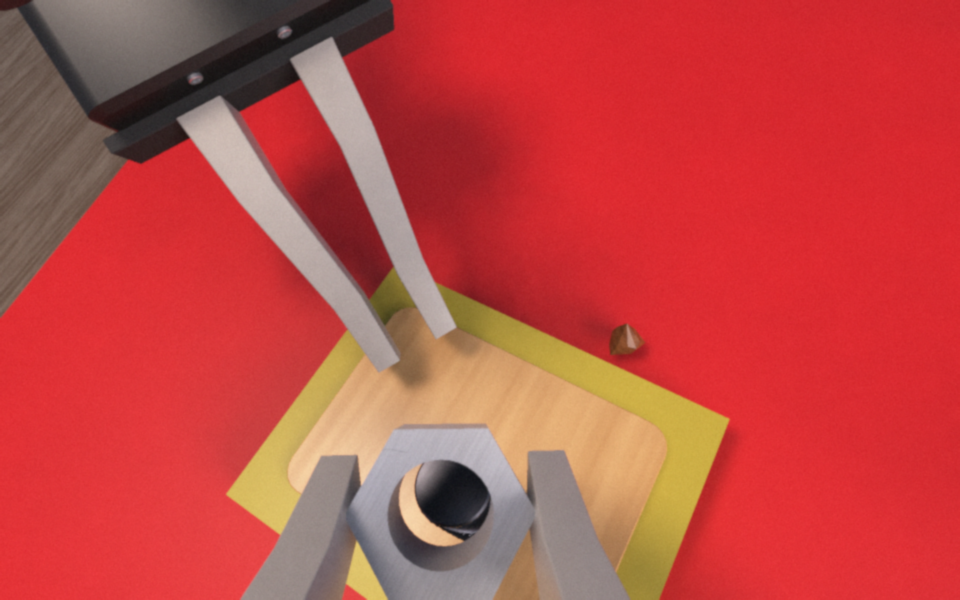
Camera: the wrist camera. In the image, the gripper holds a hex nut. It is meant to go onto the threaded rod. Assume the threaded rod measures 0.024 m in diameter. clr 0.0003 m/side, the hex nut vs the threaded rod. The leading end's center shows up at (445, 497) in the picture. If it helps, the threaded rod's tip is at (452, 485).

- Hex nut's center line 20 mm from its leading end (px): (440, 514)
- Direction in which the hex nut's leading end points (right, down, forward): [-0.01, 0.16, 0.99]
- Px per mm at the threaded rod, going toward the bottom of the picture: 3.5
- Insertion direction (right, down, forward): [0.12, 0.48, 0.87]
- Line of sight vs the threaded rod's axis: 14°
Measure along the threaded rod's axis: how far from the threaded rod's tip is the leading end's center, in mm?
Unclear from nearly end-on: about 1 to 18 mm. A look from the side would help.
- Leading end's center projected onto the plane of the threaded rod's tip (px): (453, 504)
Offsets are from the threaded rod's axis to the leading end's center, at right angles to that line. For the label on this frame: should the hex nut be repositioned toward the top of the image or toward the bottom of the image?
Top
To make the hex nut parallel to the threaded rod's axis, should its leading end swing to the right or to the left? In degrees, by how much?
Right, 7°
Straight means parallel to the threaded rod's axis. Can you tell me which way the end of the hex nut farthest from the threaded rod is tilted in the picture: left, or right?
Right
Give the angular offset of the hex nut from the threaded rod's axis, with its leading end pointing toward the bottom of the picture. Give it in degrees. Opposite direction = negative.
-19
